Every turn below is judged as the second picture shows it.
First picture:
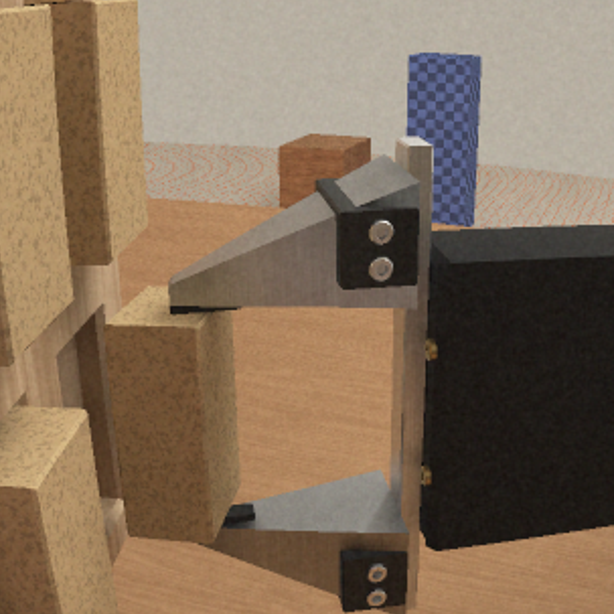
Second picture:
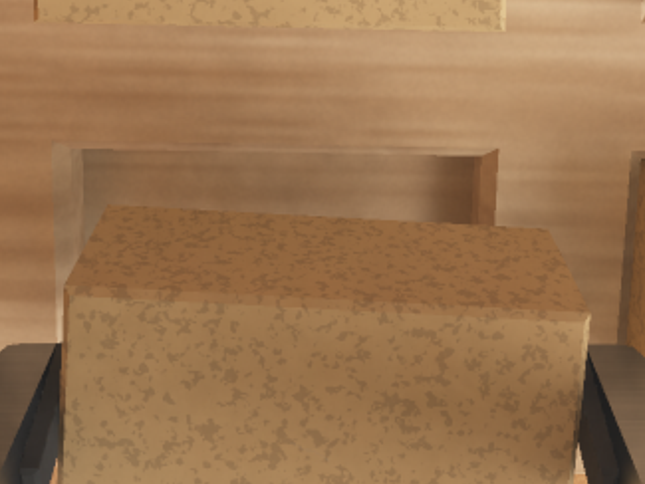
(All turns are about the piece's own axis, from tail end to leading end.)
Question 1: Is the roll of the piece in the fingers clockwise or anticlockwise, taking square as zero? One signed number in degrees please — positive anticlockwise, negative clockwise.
-3

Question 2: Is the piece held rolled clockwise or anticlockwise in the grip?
Clockwise
